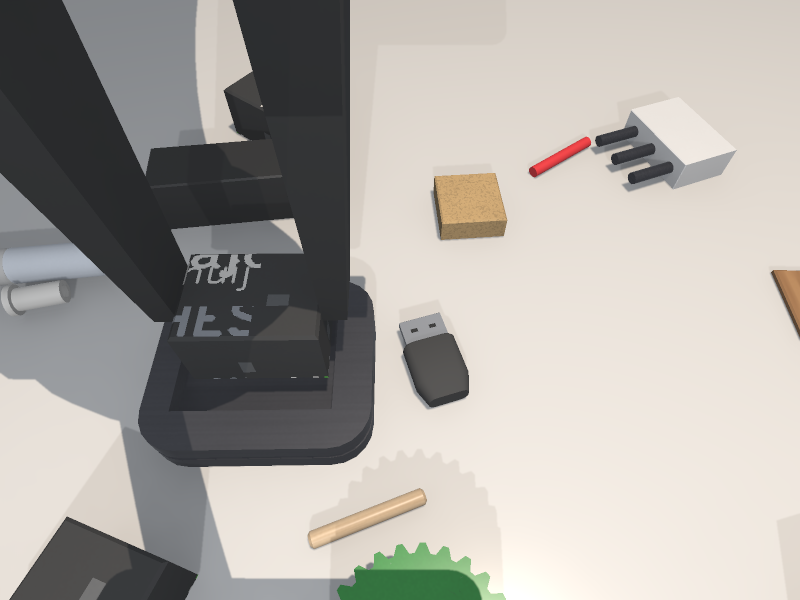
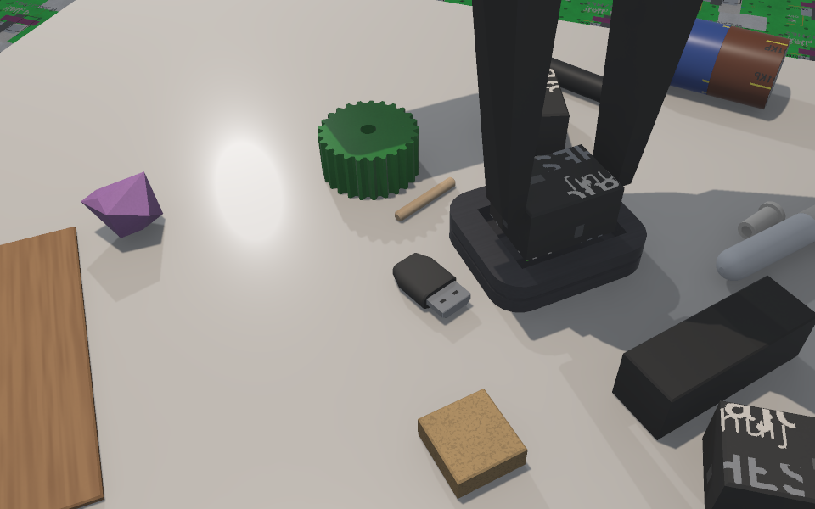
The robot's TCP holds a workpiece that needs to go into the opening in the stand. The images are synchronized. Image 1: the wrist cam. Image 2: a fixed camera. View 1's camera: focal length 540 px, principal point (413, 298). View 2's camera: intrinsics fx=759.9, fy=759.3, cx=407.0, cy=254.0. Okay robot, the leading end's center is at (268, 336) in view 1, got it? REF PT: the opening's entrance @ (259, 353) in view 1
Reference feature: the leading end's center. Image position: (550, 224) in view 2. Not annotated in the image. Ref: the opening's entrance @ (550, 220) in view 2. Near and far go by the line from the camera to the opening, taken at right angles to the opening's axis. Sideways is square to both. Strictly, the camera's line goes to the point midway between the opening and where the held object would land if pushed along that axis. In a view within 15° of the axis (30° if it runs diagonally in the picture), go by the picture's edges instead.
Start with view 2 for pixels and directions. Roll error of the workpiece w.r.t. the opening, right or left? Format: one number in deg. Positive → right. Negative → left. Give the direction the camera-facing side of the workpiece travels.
0
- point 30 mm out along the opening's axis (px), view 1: (232, 296)
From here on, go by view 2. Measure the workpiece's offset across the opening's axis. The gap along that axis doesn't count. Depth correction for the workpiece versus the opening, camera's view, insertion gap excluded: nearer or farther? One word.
farther
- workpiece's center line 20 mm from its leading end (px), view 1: (252, 298)
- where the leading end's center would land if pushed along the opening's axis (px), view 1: (270, 341)
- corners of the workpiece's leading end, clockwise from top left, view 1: (216, 301), (332, 299), (325, 375), (199, 377)
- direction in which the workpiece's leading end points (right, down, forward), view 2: [0.03, 0.70, 0.71]
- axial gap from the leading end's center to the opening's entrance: 2.8 mm
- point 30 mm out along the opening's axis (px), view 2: (560, 158)
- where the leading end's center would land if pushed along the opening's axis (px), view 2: (550, 229)
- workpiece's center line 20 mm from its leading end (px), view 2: (557, 183)
